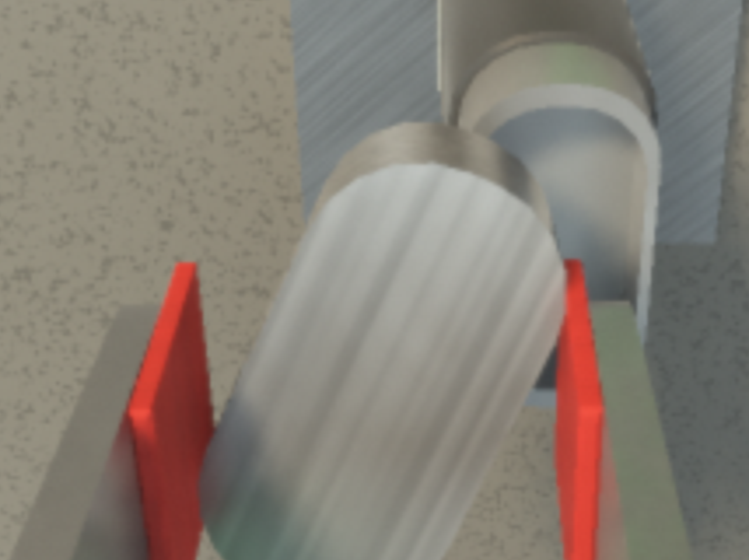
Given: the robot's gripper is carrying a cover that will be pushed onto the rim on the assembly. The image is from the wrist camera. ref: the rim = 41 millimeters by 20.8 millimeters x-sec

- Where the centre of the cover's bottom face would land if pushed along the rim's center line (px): [389, 261]
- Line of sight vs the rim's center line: 33°
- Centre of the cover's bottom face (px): [387, 329]
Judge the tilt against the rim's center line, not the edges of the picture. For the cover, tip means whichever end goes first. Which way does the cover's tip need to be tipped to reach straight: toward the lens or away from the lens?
Toward the lens, by 16°.
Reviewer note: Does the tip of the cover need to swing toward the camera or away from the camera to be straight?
The tip needs to swing 16° toward the camera.
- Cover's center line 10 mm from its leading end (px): [383, 363]
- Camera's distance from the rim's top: 15.9 cm
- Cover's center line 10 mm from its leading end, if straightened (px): [386, 389]
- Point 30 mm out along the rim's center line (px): [583, 433]
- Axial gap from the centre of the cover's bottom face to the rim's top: 12.8 mm
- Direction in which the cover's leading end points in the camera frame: [0.01, -0.29, 0.96]
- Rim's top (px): [556, 257]
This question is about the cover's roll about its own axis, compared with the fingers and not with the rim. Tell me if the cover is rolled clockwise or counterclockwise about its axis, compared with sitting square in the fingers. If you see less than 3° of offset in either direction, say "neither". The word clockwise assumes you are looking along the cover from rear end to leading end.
Clockwise
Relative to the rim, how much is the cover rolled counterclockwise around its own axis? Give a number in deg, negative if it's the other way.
-25
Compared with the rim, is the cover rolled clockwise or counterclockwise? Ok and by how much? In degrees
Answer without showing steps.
25° clockwise
